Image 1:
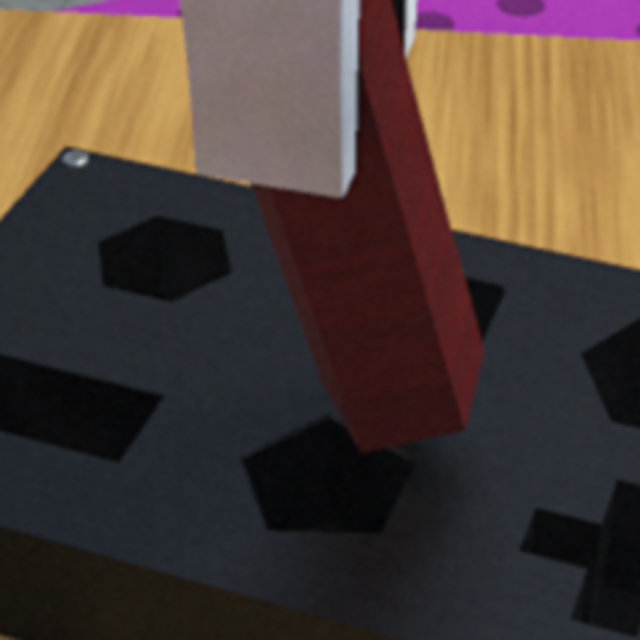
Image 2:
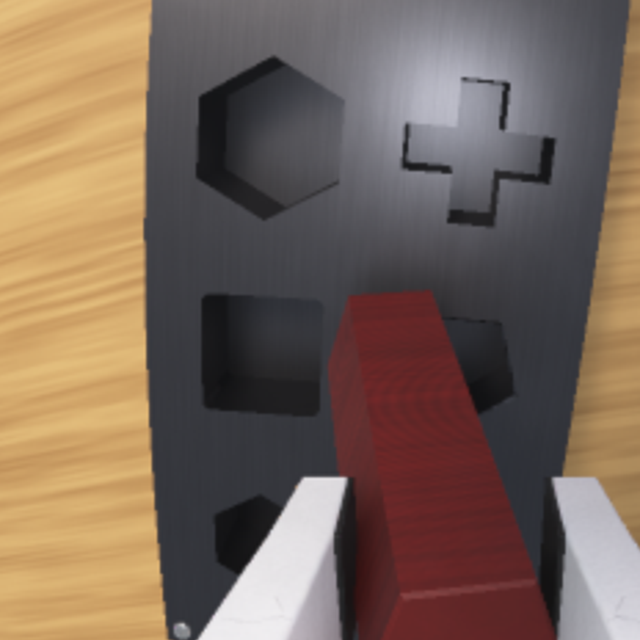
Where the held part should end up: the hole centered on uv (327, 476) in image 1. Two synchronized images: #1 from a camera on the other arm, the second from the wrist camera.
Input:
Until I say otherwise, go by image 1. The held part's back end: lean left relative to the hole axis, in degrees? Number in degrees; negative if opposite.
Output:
13
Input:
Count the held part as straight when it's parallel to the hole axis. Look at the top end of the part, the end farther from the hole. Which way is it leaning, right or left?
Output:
Left
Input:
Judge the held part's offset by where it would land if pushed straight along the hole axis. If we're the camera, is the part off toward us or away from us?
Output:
away from us
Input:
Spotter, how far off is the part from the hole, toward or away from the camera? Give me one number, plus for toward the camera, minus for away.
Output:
-12.6 mm
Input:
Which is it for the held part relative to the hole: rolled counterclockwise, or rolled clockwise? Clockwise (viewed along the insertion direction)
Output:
counterclockwise
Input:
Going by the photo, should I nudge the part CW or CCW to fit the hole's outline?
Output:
Nudge it 5° CW.
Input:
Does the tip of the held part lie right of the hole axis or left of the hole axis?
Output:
right
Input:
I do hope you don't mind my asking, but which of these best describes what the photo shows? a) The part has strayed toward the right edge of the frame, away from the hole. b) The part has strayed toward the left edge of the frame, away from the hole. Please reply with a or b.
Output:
a
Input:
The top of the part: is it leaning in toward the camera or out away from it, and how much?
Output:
In toward the camera, 7 degrees
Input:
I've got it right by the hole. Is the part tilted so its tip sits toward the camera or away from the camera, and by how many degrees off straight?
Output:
Tip away from the camera, 7°
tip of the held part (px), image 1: (406, 390)
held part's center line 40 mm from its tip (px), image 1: (357, 234)
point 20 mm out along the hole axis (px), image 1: (327, 392)
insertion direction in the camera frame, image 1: [-0.01, 0.83, 0.56]
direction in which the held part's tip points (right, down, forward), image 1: [0.23, 0.74, 0.64]
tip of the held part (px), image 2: (390, 341)
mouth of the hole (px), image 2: (455, 371)
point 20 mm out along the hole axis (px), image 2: (456, 398)
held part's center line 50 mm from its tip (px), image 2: (420, 465)
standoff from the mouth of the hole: 9.9 mm
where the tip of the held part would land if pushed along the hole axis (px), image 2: (393, 330)
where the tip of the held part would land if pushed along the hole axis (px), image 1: (405, 430)
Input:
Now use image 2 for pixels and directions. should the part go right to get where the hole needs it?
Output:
yes
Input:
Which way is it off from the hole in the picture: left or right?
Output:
Left
